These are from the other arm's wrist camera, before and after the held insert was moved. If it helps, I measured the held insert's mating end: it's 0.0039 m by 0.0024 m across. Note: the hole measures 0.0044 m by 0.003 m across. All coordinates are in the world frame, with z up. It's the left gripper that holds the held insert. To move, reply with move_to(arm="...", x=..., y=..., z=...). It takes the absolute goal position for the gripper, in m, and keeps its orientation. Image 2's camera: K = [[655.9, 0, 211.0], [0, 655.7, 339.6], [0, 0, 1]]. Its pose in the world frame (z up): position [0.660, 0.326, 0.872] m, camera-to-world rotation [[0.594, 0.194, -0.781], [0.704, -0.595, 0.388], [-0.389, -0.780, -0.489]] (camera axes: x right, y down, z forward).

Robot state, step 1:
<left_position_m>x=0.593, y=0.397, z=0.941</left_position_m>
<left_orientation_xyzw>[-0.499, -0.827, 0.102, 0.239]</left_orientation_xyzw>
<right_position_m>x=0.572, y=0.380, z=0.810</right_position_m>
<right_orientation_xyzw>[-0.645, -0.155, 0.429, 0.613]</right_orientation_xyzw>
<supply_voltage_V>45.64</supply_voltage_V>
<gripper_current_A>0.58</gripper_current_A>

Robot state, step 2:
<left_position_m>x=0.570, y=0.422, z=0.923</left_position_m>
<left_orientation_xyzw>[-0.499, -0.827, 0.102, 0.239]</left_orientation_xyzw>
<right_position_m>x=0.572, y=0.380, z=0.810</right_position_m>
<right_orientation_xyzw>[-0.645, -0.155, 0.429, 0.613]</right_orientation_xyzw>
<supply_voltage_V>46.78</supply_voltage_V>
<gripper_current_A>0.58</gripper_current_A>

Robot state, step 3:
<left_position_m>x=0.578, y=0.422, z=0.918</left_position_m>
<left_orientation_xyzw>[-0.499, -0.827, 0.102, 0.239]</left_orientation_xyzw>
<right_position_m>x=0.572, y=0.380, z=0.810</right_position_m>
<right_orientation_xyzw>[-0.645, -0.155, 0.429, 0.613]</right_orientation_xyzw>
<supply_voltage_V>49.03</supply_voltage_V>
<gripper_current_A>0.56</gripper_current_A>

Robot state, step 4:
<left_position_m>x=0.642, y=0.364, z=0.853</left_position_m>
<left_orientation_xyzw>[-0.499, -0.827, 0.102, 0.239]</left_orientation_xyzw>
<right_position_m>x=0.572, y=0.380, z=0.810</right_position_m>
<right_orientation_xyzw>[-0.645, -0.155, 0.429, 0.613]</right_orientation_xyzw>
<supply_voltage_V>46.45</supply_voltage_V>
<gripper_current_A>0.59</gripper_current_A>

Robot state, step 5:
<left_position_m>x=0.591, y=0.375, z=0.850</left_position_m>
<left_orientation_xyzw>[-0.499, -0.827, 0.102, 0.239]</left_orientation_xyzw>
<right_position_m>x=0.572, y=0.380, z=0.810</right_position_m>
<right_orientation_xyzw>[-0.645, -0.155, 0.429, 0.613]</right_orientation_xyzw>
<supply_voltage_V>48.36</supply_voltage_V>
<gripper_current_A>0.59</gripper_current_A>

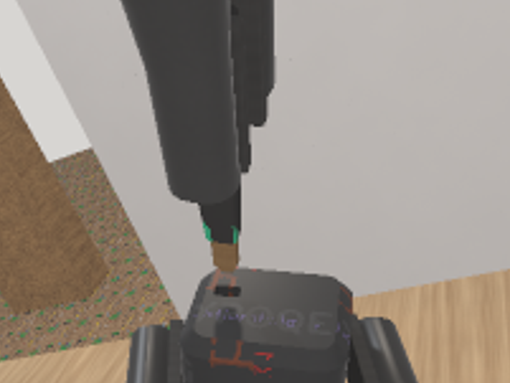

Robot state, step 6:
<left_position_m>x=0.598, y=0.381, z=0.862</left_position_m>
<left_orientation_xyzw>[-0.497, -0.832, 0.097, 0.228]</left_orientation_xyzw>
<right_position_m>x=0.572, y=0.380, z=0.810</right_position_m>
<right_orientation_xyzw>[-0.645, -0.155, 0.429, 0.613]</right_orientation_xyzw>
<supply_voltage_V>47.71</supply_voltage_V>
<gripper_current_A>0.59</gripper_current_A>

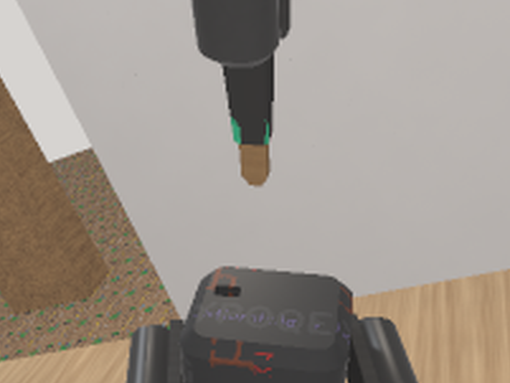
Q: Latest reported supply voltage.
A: 47.71 V
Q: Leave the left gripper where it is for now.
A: move_to(arm="left", x=0.598, y=0.381, z=0.862)
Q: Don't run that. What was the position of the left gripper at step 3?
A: x=0.578, y=0.422, z=0.918
